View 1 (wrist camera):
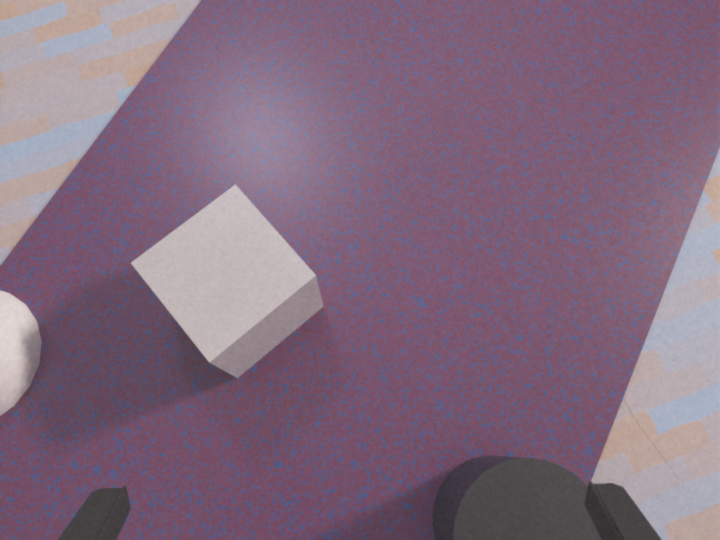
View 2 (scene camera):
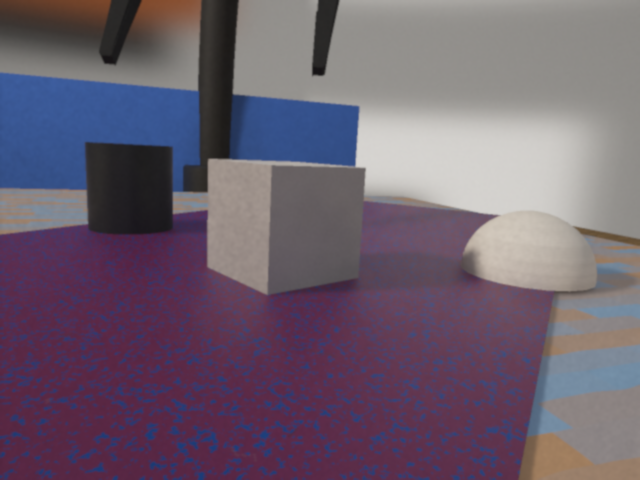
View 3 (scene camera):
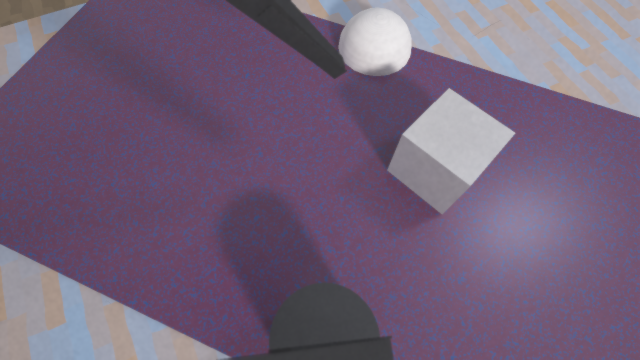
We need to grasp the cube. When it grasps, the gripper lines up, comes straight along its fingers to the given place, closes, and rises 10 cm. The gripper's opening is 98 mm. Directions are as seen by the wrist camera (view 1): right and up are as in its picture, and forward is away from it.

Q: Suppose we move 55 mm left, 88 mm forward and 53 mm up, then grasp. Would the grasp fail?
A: No.

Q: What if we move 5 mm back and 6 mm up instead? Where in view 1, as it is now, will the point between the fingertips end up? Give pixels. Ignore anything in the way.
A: (358, 473)

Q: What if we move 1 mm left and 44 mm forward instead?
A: (354, 435)

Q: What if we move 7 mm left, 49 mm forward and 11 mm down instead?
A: (336, 467)

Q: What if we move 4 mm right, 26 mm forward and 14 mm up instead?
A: (374, 400)
